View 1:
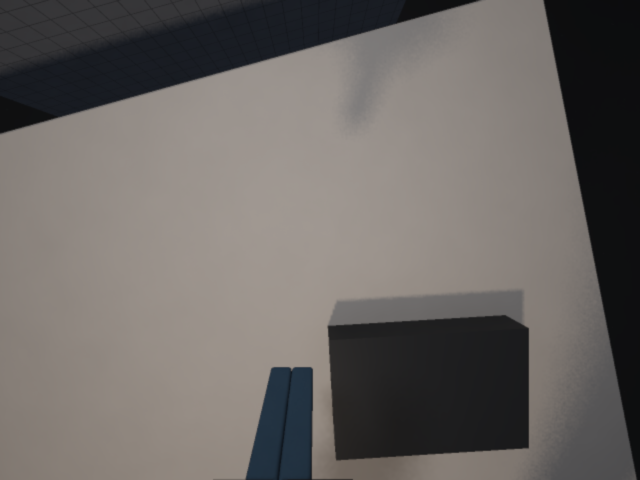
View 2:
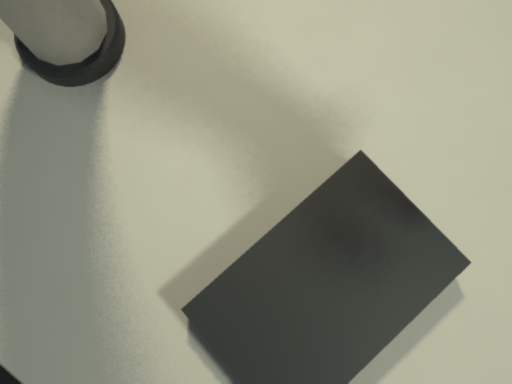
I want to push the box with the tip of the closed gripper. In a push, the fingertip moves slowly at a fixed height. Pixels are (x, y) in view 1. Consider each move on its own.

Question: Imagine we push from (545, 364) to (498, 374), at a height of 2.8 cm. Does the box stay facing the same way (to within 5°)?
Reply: Yes

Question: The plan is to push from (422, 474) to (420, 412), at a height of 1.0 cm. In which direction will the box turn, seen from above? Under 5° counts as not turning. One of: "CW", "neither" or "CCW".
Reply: neither

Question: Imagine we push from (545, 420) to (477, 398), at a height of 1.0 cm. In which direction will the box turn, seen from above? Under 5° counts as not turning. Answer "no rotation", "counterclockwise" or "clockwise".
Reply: no rotation
